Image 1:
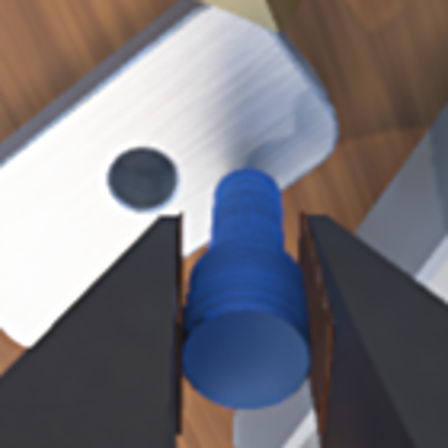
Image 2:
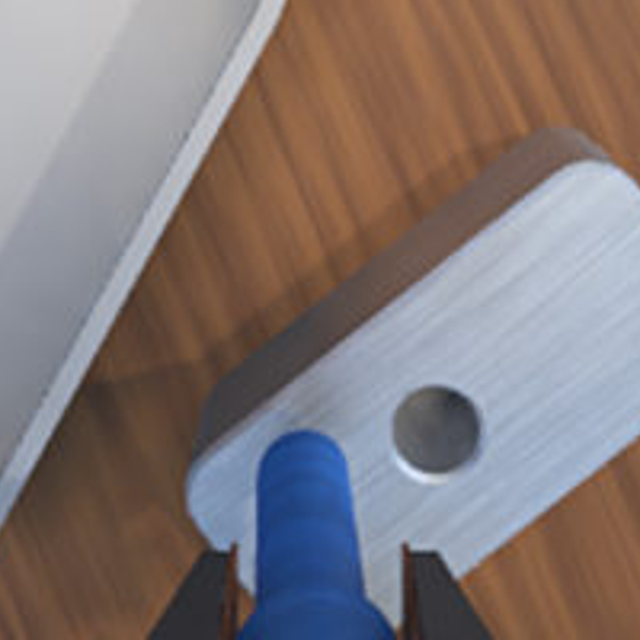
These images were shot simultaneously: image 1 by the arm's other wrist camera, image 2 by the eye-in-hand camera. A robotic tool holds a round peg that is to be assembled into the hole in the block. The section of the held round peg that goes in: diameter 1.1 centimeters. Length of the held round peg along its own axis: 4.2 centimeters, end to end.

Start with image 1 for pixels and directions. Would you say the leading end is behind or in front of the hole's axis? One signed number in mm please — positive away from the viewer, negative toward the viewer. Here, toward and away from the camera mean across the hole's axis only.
0
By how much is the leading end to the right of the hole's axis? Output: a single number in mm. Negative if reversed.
+17
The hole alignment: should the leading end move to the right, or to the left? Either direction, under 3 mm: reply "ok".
left
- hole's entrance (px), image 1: (143, 180)
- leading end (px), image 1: (247, 199)
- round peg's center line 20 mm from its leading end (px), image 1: (246, 264)
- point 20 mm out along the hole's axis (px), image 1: (136, 237)
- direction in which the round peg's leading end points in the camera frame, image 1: [0.06, -0.48, 0.87]
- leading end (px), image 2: (302, 476)
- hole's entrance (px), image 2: (436, 434)
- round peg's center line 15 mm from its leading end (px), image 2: (308, 574)
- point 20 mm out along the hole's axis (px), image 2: (462, 558)
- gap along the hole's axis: 7 mm
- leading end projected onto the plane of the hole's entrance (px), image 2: (303, 435)
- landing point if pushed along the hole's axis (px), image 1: (244, 179)
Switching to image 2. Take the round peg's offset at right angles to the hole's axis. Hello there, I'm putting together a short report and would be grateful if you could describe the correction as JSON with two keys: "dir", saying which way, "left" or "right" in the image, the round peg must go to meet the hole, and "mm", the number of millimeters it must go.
{"dir": "right", "mm": 17}
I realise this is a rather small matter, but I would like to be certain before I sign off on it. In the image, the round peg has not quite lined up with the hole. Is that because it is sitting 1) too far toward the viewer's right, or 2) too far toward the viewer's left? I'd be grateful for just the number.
2
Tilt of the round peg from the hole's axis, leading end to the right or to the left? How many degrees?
3.6 deg left
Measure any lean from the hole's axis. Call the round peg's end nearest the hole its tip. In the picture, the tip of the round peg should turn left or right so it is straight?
right
